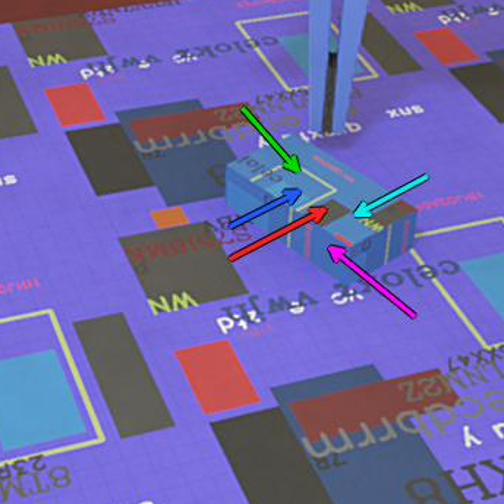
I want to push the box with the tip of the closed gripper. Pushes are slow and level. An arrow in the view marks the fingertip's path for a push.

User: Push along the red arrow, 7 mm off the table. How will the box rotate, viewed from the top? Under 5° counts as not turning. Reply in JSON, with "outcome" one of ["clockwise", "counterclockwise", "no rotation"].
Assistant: {"outcome": "no rotation"}
